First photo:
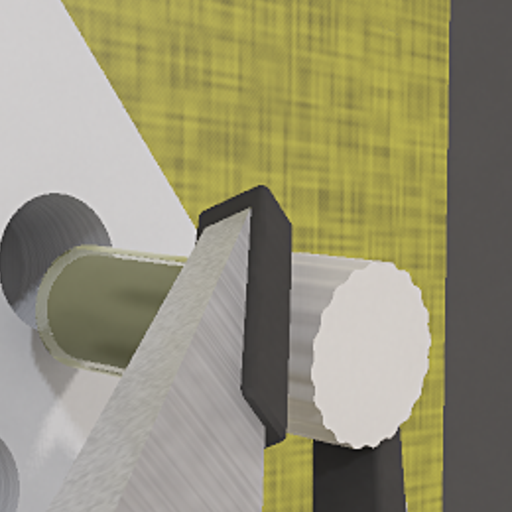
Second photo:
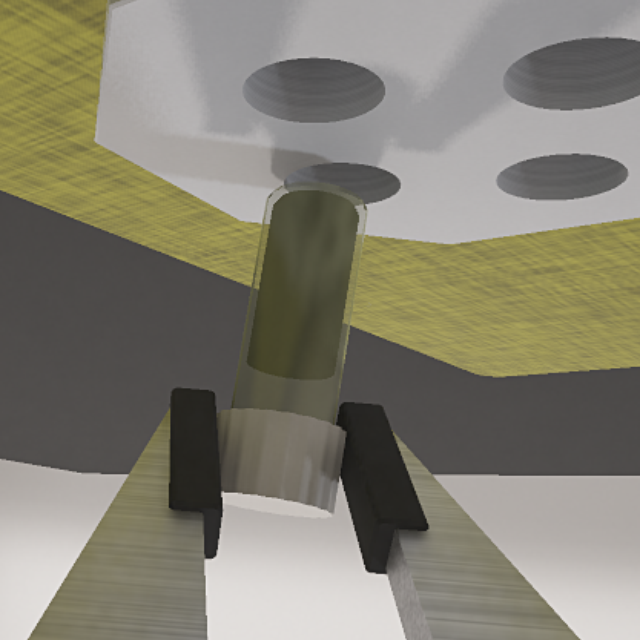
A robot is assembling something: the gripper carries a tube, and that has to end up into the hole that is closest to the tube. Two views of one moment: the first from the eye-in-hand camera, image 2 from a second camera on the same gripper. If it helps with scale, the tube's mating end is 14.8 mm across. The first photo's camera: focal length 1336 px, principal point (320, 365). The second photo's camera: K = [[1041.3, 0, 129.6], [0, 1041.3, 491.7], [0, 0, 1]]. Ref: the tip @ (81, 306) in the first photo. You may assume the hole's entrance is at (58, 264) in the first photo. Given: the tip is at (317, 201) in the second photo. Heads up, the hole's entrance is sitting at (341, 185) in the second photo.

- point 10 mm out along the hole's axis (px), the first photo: (109, 263)
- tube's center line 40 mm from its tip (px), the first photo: (333, 349)
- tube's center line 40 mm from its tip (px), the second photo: (273, 469)
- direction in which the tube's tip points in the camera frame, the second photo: [0.17, -0.98, 0.11]
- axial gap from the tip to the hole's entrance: 4 mm
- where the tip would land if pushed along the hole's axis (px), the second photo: (319, 175)
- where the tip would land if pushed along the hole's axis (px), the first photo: (61, 305)

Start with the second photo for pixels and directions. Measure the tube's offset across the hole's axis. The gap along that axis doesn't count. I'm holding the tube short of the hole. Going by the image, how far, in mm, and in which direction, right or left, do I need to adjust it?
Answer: 3 mm, right

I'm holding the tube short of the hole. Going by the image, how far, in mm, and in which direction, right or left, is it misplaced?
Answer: 3 mm, left

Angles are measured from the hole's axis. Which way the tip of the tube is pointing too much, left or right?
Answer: It points too much to the right.

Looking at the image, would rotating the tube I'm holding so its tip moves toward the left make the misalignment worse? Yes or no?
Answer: No

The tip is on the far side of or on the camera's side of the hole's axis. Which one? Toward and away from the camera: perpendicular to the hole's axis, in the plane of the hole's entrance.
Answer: camera's side

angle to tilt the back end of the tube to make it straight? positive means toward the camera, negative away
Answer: -3°

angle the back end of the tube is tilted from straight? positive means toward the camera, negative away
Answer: +3°

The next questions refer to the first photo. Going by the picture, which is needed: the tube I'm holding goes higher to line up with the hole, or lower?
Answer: higher

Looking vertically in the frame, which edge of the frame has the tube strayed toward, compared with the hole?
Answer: The bottom edge

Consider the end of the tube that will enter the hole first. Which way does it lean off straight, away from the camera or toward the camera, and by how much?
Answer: Toward the camera, 2°

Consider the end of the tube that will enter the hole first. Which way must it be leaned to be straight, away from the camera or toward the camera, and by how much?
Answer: Away from the camera, 2°
